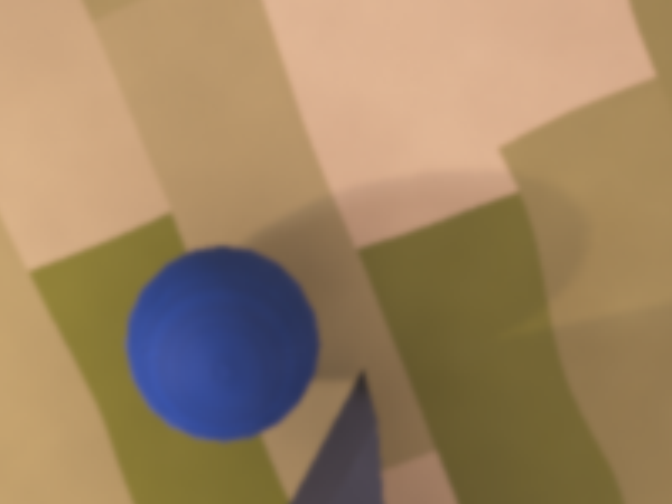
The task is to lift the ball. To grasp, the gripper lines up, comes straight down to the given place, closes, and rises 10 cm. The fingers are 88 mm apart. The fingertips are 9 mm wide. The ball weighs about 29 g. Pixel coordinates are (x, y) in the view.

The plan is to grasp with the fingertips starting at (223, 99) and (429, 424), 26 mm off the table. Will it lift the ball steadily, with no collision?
No
